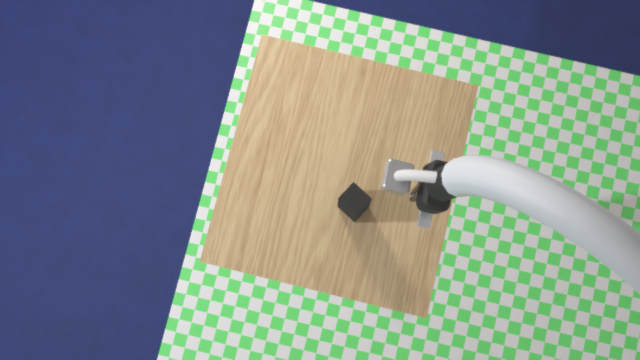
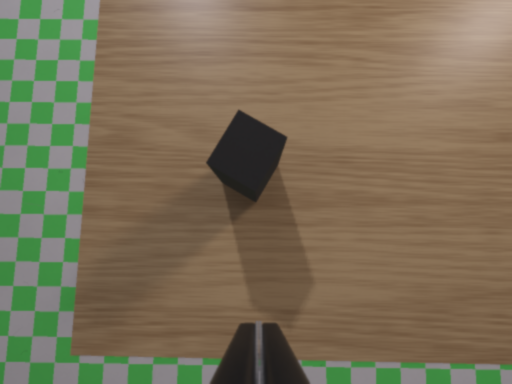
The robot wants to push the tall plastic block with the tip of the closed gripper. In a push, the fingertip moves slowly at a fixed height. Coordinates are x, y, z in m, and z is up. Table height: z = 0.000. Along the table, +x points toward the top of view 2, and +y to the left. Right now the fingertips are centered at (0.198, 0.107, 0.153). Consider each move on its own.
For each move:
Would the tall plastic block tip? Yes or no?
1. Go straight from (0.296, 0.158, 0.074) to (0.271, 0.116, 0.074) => Yes
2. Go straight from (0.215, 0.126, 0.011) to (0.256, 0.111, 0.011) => No
